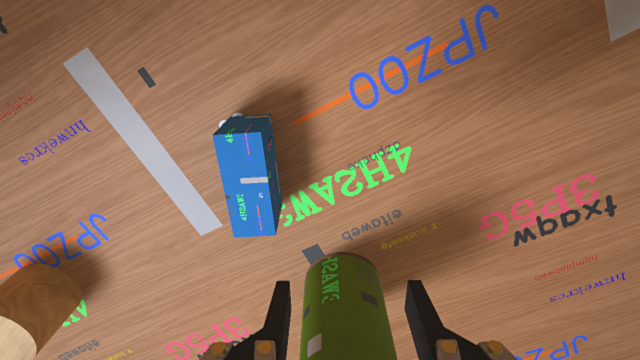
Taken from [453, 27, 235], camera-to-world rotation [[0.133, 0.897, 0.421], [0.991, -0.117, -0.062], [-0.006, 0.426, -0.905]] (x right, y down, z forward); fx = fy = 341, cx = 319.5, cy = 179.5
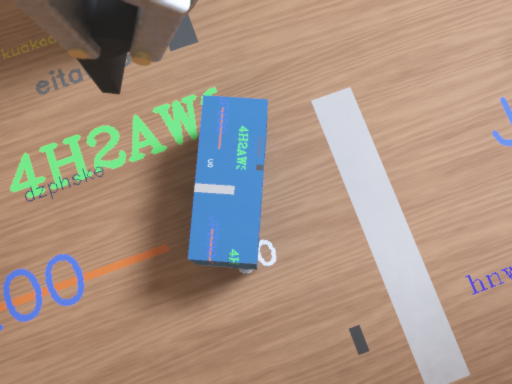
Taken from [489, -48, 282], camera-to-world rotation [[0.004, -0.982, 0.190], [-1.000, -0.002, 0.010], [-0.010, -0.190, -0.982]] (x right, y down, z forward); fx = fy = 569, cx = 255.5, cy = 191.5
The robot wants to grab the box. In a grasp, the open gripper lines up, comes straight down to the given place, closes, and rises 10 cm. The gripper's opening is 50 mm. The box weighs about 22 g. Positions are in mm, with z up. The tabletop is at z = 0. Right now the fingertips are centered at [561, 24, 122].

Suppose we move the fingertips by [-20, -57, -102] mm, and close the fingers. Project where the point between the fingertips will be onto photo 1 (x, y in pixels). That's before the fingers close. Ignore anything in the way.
[252, 173]

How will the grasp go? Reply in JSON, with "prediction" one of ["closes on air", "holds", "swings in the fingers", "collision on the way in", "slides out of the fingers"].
{"prediction": "holds"}
